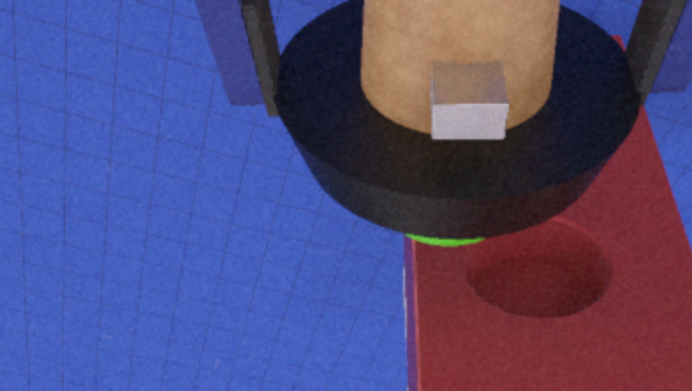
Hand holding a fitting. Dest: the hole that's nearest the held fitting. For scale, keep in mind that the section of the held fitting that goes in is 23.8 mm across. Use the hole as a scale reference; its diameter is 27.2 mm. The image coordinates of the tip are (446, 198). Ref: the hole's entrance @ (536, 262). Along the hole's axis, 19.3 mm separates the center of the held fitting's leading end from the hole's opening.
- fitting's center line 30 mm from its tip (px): (459, 23)
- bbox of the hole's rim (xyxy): [464, 215, 609, 314]
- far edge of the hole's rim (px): (539, 215)
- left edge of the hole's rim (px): (464, 256)
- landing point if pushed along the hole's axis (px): (442, 281)
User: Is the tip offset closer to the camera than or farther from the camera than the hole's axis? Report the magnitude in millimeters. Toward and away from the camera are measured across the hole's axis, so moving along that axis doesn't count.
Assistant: closer, 7 mm
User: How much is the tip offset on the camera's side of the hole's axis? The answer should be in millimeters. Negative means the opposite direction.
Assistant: 7
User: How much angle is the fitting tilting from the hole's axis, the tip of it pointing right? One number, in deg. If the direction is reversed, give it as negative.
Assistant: -1.3
